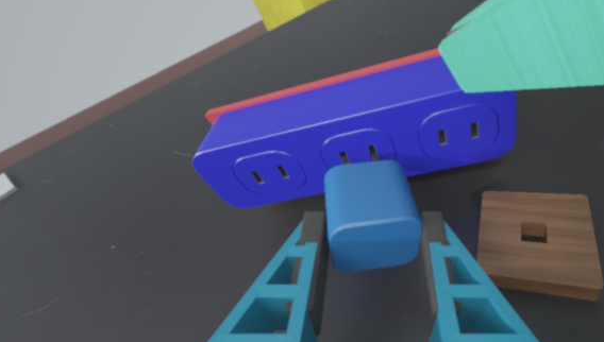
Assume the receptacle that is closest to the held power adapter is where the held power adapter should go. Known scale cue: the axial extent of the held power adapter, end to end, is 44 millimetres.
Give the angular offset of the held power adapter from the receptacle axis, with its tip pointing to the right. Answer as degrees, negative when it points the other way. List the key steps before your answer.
Tip at [359, 159]
30 mm back along its center line: [370, 213]
If it were straight, that would be at [356, 217]
The difference has a component of 13.4 px to the right
At about 2.86 px/mm, that's 13.4 / 2.86 = 4.7 mm
Its back end leans asin(4.7 / 30) = 9° that way, so its tip points to the left
=> -9
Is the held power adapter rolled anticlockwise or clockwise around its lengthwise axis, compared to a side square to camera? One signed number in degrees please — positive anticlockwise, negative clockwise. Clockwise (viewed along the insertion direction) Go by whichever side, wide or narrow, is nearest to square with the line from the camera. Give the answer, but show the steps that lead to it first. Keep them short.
Across its tip, its midline runs from [342, 161] to [375, 158]
Square to the camera, that would run from [342, 163] to [375, 156]
So it's rolled about 7° clockwise
=> -7
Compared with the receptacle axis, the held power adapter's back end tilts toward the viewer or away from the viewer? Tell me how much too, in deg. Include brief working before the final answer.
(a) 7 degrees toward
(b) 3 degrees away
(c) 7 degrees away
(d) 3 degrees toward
Tip at [359, 159]
30 mm back along its center line: [370, 213]
If it were straight, that would be at [356, 217]
The difference has a component of 2.8 px toward the viewer
At about 1.79 px/mm, that's 2.8 / 1.79 = 1.6 mm
Its back end leans asin(1.6 / 30) = 3° that way, so its tip points away from the viewer
=> d
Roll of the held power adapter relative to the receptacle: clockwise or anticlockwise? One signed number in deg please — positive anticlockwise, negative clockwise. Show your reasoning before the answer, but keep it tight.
Across its tip, its midline runs from [342, 161] to [375, 158]
Matched to the receptacle, that would run from [343, 165] to [375, 154]
So it's rolled about 16° clockwise
=> -16
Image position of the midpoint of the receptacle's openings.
[358, 155]
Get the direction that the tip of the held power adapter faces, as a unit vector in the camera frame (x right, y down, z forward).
[-0.16, -0.64, 0.75]
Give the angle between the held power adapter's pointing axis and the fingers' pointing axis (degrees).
9 degrees
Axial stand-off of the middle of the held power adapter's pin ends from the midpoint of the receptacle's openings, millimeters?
2.9 mm
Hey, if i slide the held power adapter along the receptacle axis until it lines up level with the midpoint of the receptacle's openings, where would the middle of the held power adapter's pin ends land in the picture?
[359, 155]
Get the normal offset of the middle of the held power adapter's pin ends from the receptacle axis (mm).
0.3 mm
